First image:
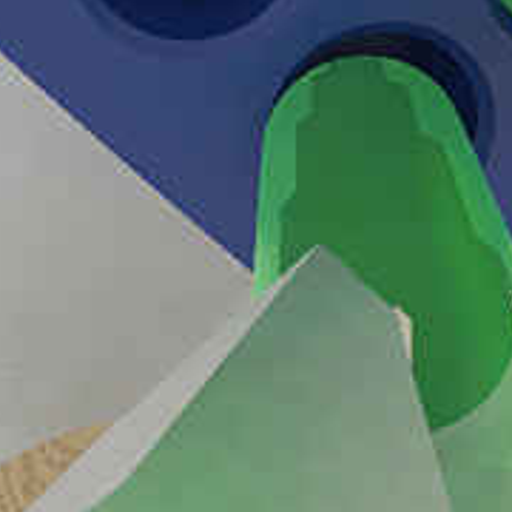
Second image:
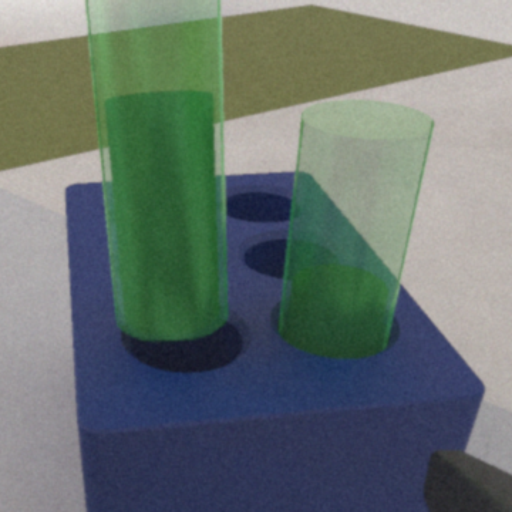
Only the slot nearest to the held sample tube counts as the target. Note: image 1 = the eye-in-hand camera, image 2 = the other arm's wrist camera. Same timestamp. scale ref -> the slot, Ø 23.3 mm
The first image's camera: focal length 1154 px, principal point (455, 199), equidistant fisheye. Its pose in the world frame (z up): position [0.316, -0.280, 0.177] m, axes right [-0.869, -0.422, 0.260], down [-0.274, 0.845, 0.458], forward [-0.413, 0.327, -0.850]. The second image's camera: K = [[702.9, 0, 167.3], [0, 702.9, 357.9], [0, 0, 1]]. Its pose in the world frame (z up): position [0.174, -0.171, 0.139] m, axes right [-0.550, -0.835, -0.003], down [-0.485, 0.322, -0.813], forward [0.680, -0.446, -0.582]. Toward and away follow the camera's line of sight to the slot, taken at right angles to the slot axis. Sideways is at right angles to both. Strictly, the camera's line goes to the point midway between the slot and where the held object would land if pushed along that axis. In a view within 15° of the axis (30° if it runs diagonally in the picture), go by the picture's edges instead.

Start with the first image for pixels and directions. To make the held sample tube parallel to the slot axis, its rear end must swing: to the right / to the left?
right
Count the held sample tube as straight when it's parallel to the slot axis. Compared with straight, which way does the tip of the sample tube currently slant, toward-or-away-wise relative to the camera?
Away from the camera
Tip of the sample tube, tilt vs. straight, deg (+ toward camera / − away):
-8°
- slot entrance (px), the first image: (383, 132)
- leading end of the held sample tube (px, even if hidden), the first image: (363, 151)
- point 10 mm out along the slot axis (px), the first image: (402, 171)
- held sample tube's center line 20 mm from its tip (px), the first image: (375, 221)
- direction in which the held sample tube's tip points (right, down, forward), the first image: [-0.13, -0.37, 0.92]
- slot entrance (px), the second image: (186, 333)
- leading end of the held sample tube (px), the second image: (172, 321)
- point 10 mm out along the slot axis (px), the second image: (186, 291)
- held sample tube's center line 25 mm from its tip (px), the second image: (164, 198)
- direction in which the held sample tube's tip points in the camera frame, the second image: [0.06, 0.89, 0.45]
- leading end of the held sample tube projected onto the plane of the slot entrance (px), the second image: (172, 331)
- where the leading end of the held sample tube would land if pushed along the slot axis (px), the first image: (359, 141)
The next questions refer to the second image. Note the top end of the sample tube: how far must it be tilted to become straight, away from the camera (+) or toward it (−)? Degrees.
-9°
